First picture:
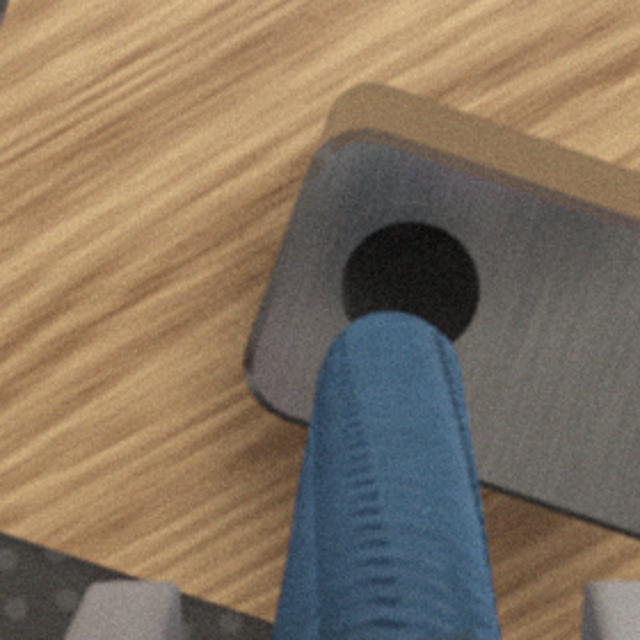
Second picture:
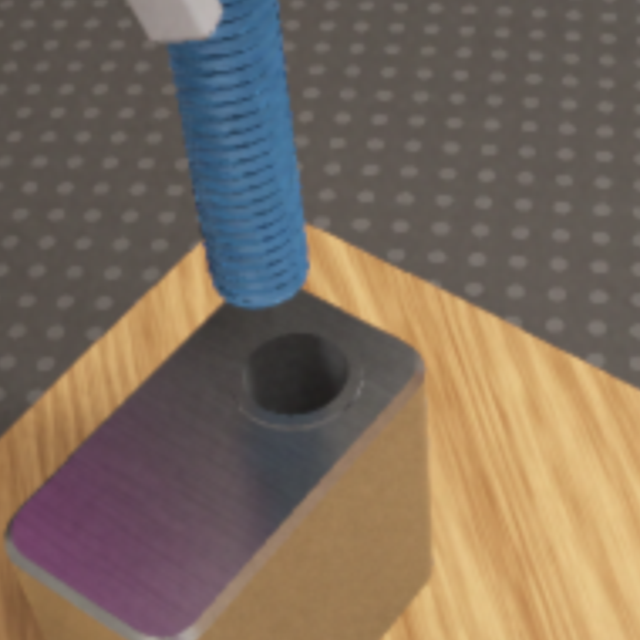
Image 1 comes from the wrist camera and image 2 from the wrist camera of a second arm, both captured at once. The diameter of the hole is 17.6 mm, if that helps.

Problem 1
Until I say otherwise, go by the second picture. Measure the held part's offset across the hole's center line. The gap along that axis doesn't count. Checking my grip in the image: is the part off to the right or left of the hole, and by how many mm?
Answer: Left, 3.3 mm

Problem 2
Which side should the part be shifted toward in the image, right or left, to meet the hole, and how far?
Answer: Right, 3.3 mm

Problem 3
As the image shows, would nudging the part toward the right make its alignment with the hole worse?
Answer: No

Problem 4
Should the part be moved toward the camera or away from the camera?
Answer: toward the camera

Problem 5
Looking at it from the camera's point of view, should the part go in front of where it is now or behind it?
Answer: front
